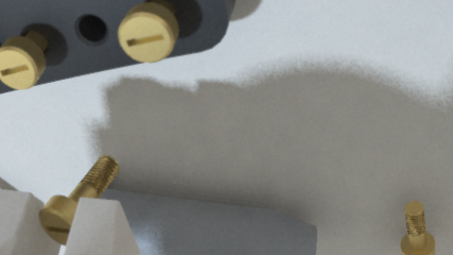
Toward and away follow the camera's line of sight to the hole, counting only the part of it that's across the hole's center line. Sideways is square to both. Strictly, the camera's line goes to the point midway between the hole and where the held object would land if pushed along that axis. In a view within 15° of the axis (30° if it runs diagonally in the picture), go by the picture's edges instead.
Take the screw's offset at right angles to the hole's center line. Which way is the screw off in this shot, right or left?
It's off to the right.
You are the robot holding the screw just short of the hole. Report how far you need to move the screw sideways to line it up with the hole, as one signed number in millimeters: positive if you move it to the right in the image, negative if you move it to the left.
-18.2 mm
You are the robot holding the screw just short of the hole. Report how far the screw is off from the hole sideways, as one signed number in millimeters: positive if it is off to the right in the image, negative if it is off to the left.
+18.2 mm
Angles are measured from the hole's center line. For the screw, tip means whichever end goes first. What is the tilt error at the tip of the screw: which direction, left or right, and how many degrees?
Right, 13°
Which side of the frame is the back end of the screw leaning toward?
Left
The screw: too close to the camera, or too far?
Too far
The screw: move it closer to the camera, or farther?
Closer
